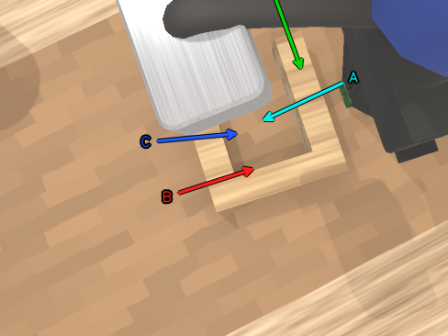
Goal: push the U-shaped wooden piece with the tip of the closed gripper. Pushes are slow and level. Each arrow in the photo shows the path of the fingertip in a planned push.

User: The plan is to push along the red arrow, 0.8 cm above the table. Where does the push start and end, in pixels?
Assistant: From (179, 192) to (251, 169)

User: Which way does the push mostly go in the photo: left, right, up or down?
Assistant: right

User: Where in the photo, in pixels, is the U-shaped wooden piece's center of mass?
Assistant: (262, 134)

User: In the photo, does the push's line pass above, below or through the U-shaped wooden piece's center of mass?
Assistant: Below it

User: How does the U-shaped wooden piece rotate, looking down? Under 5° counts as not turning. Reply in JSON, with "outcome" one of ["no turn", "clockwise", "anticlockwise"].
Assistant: {"outcome": "anticlockwise"}
